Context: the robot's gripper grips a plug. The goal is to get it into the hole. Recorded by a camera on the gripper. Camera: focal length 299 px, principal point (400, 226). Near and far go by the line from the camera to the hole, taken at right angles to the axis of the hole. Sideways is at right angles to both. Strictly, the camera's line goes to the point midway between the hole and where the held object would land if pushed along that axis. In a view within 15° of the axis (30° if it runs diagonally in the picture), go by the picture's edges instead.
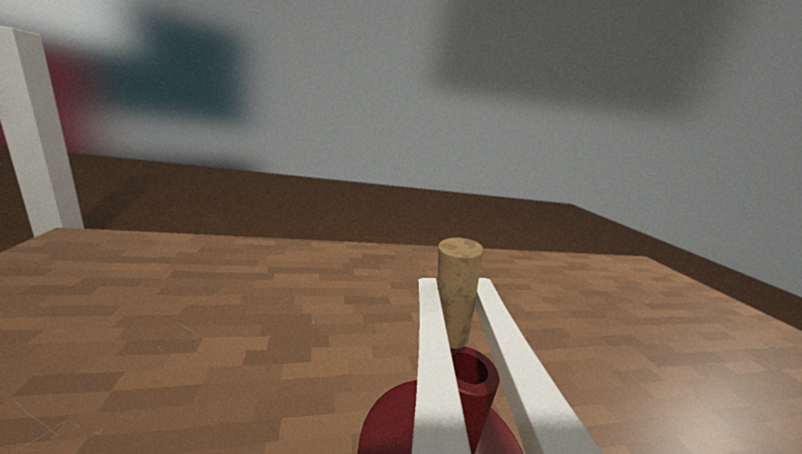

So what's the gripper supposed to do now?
Tilt the plug's rear end 7 deg to the right and 6 deg away from the viewer, pivoting on its lower end. Move the plug 0.0070 m to the right and 0.0054 m toward the viewer. Then push it straight in.
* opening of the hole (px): (468, 367)
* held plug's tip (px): (452, 336)
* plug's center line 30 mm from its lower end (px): (460, 254)
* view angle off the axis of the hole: 49 deg
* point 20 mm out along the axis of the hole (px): (484, 312)
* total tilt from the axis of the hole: 9 deg
